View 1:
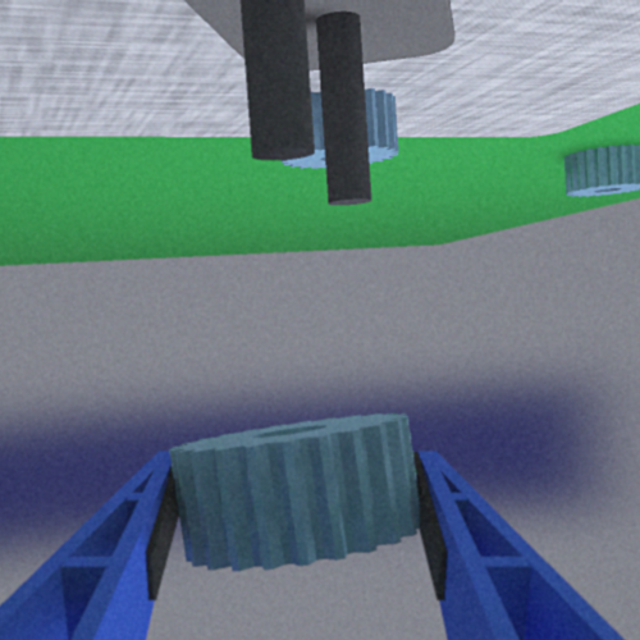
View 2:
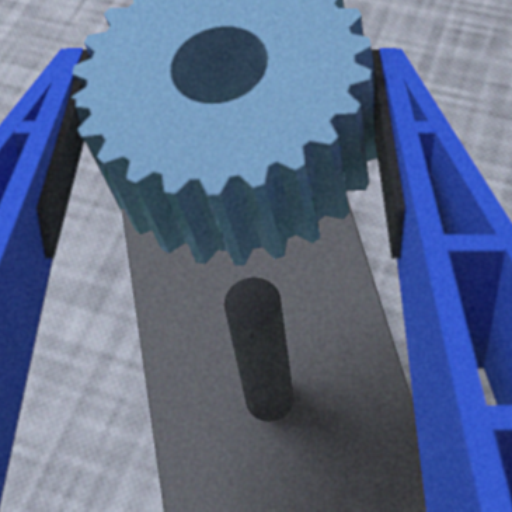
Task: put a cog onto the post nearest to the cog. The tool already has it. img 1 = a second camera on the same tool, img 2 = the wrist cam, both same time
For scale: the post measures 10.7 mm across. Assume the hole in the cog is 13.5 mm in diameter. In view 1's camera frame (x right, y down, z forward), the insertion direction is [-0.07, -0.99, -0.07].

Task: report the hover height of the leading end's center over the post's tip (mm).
46.7
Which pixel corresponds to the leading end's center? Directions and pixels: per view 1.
(288, 431)
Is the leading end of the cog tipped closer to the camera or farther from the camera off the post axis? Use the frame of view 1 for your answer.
Farther
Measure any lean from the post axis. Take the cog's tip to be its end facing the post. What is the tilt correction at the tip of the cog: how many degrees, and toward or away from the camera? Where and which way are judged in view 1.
3° toward the camera
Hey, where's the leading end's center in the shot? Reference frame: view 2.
(242, 142)
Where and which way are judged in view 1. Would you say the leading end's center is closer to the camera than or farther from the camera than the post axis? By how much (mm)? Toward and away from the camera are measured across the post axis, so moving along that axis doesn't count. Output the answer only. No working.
1.8 mm farther
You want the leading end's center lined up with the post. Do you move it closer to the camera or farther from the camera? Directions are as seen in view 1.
Closer
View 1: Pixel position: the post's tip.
(283, 154)
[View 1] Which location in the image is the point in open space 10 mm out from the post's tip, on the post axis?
(287, 215)
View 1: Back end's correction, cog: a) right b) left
b
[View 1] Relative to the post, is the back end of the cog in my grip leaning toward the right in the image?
Yes
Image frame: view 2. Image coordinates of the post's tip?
(252, 302)
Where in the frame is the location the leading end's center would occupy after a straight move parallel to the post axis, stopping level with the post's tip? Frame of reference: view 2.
(265, 293)
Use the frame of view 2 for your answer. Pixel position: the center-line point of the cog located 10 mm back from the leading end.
(230, 102)
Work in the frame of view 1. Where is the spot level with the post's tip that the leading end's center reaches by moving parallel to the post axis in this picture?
(269, 157)
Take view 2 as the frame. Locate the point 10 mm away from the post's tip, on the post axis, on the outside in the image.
(247, 275)
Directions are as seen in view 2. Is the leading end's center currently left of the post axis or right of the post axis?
Right
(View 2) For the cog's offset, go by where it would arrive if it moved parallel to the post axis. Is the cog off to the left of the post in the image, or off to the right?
It's off to the right.
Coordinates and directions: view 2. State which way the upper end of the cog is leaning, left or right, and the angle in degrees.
Left, 5 degrees
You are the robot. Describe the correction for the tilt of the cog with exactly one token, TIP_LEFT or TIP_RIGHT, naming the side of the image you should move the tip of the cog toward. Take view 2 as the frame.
TIP_LEFT
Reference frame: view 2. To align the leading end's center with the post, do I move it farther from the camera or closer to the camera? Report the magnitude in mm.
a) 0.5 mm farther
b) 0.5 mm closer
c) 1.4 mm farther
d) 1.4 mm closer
d
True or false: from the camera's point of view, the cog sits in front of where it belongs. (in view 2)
False
